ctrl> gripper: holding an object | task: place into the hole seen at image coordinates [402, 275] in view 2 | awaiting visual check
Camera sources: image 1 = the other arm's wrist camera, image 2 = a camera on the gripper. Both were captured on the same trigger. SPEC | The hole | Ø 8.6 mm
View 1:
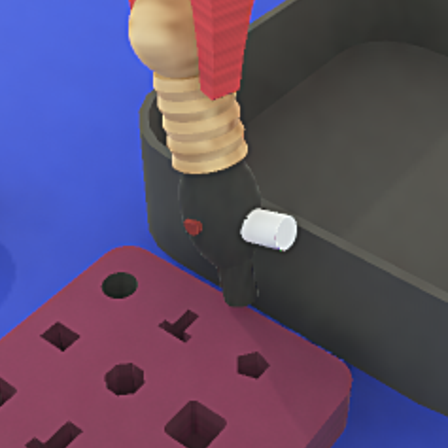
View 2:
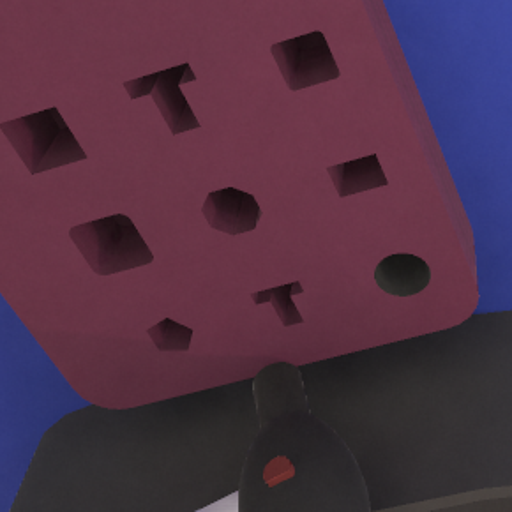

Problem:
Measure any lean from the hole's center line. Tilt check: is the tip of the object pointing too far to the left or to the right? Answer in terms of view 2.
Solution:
left
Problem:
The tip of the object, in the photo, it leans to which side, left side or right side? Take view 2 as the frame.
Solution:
left
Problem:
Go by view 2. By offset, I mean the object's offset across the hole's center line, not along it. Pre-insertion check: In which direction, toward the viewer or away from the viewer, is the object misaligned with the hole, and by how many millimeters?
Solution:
Away from the viewer, 23 mm
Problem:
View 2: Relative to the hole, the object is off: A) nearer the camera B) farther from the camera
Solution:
B
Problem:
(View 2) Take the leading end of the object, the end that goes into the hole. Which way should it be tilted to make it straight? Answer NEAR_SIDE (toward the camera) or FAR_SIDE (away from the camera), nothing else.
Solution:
NEAR_SIDE
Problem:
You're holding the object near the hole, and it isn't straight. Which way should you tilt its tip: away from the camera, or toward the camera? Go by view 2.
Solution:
toward
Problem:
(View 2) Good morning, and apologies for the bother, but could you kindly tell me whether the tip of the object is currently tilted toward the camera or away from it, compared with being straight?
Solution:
Away
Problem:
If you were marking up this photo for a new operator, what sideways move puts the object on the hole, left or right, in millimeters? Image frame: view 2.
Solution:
Right, 18 mm
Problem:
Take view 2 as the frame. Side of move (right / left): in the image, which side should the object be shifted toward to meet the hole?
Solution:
Right
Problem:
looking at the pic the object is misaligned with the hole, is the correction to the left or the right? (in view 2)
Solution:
to the right
